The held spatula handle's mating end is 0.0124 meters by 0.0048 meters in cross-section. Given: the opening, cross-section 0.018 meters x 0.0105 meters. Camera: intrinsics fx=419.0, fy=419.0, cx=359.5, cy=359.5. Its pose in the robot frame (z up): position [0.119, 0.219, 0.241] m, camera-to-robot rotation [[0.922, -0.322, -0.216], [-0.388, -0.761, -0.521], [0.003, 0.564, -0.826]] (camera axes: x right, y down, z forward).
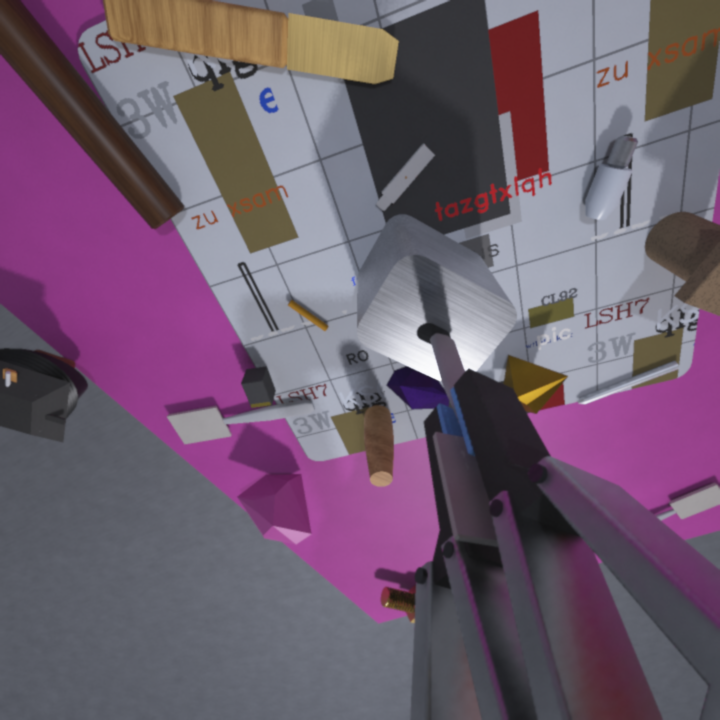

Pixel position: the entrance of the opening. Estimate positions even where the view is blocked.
(433, 335)
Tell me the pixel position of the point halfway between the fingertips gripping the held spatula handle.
(467, 406)
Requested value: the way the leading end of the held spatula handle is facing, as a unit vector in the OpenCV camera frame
[0.00, -0.56, 0.83]
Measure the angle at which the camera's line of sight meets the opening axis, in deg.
32
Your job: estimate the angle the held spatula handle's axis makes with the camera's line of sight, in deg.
33
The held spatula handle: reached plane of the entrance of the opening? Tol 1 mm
yes
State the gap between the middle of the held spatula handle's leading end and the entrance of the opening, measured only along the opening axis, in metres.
0.000
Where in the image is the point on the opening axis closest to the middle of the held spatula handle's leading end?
(433, 335)
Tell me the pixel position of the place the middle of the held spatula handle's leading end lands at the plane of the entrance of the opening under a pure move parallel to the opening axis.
(441, 336)
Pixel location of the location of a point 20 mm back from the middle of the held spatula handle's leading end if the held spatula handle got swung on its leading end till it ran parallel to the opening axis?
(448, 359)
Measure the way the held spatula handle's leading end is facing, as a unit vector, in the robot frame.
[0.00, 0.00, -1.00]
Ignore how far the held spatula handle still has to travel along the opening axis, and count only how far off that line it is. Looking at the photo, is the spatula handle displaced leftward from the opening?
No
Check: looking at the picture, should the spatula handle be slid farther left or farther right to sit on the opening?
Farther left
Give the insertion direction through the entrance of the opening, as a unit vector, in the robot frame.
[0.00, 0.00, -1.00]
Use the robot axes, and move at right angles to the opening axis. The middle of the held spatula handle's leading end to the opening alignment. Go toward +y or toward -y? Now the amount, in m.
0.002 m +y
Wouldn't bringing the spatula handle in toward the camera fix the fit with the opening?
Yes
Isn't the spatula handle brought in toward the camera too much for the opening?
No
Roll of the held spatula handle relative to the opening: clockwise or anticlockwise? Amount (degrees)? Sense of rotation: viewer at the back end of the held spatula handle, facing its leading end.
13° anticlockwise
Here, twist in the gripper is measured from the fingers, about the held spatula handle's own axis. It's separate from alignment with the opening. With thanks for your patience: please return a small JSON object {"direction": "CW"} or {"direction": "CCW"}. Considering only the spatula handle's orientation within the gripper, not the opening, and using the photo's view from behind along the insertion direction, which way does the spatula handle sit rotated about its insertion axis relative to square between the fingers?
{"direction": "CCW"}
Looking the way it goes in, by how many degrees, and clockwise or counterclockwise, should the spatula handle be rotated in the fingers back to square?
It should be rotated 13° clockwise back to square.
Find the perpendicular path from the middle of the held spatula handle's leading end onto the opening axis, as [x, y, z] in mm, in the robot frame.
[-3.1, 2.2, 0.0]
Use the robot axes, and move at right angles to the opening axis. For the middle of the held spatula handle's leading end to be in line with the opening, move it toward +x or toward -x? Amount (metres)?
0.003 m -x
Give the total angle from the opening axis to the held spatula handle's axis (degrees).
0
